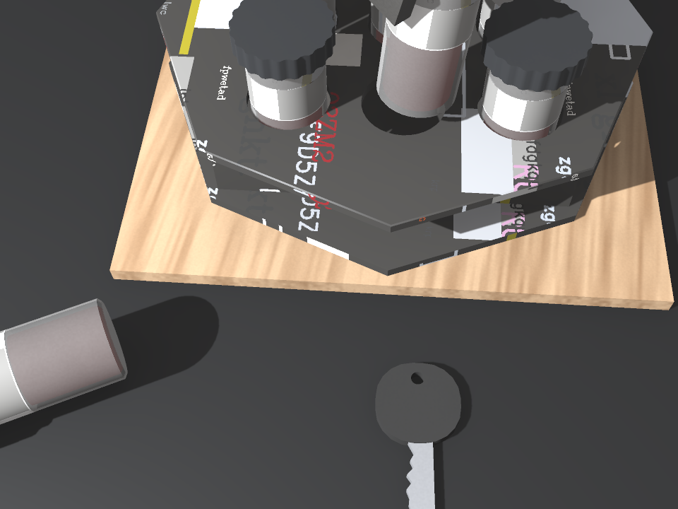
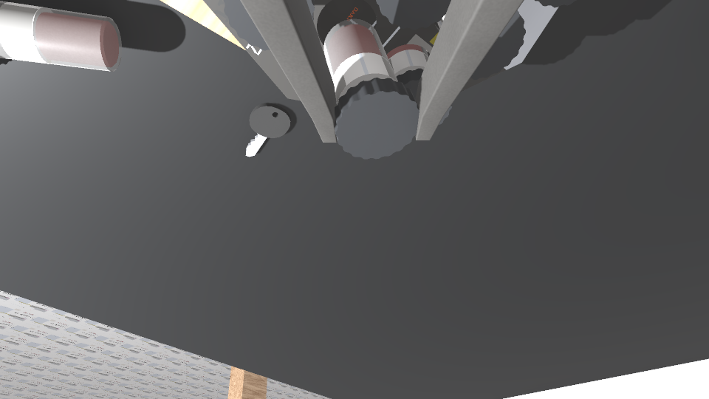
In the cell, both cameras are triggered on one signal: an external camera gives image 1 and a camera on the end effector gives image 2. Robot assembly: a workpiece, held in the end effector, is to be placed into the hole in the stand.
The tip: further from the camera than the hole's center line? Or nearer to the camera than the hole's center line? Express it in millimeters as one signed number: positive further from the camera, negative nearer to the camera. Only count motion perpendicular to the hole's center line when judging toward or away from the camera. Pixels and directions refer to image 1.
-2.5

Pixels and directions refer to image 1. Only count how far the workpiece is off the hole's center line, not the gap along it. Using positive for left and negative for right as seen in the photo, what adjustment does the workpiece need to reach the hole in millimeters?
+3.6 mm

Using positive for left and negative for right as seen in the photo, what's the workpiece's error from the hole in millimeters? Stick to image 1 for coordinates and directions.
-3.6 mm

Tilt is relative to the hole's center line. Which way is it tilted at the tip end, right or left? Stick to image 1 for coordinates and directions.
left

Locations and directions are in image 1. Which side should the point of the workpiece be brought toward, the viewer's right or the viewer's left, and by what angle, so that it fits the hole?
The viewer's right, 5°

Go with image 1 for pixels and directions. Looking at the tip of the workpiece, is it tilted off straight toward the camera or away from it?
Toward
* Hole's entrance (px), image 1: [403, 102]
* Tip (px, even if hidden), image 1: [415, 90]
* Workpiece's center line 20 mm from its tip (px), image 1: [425, 41]
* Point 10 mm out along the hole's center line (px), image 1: [405, 80]
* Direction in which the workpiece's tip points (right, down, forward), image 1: [-0.07, 0.57, 0.82]
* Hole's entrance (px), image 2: [347, 27]
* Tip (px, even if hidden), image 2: [351, 45]
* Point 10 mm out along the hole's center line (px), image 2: [349, 38]
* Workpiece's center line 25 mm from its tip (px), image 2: [362, 77]
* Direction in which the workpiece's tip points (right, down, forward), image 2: [-0.18, -0.77, 0.61]
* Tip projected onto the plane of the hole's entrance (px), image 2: [349, 36]
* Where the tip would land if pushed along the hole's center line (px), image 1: [414, 109]

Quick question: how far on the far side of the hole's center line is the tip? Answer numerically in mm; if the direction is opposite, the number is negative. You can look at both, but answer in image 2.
4.3

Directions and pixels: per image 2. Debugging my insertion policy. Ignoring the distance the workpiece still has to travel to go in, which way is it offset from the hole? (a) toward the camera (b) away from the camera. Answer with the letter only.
b
